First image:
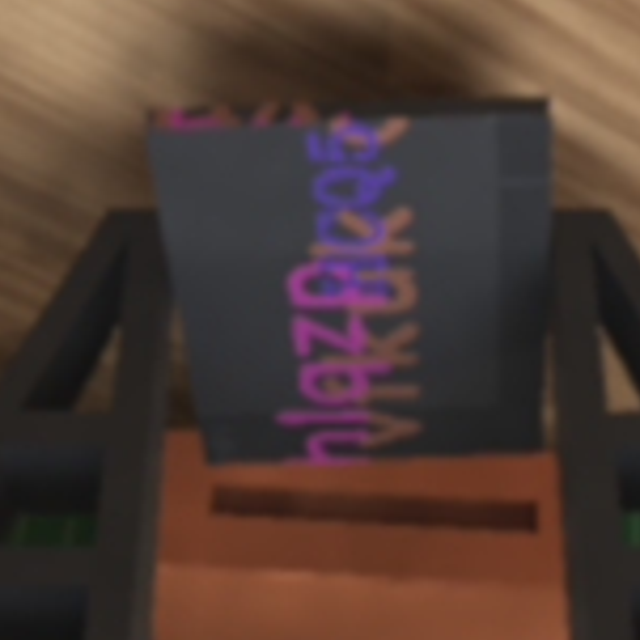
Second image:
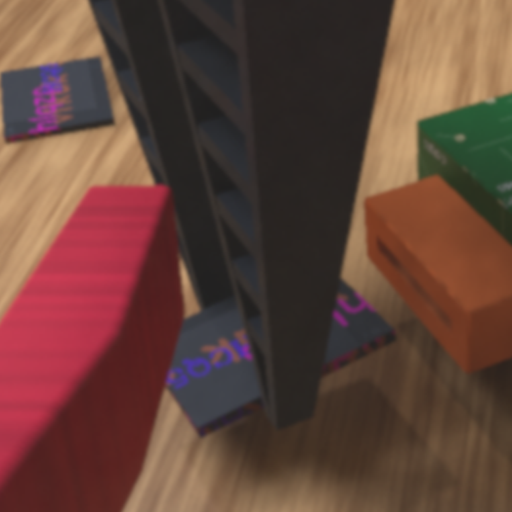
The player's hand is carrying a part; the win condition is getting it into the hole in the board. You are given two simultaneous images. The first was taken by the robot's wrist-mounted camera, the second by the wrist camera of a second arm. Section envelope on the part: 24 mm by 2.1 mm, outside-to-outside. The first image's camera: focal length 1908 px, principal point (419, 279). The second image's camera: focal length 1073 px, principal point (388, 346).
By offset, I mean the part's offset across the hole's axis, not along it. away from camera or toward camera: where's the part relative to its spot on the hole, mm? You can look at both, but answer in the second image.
toward camera, 0.7 mm
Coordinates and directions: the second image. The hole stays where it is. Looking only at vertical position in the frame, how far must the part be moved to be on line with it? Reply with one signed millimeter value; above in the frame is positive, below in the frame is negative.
-0.9 mm
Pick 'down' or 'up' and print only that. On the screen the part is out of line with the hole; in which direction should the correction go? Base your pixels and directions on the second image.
down
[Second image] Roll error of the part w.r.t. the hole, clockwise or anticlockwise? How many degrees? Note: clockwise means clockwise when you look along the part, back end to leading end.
4° anticlockwise
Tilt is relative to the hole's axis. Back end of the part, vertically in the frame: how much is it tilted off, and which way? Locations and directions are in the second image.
6°, down
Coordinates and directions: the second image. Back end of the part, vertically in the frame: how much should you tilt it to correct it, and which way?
6°, up
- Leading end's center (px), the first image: (374, 450)
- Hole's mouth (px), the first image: (374, 507)
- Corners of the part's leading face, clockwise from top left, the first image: (207, 444), (542, 432), (544, 455), (205, 467)
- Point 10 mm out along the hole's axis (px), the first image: (374, 434)
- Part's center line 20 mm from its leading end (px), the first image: (359, 253)
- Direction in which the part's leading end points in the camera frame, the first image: [0.03, 0.69, 0.72]
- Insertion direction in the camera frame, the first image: [-0.03, 0.62, 0.78]
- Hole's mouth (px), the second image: (412, 282)
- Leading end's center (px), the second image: (357, 295)
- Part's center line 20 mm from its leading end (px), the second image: (241, 351)
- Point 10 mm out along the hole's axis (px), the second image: (355, 302)
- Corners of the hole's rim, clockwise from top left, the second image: (376, 235), (451, 319), (451, 334), (377, 249)
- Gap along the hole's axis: 9.6 mm
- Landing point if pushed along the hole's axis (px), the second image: (412, 276)
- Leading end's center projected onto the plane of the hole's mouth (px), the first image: (373, 520)
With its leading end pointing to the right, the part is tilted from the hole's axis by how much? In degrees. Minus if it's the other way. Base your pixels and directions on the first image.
3
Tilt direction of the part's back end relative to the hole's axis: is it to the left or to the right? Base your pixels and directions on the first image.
Left
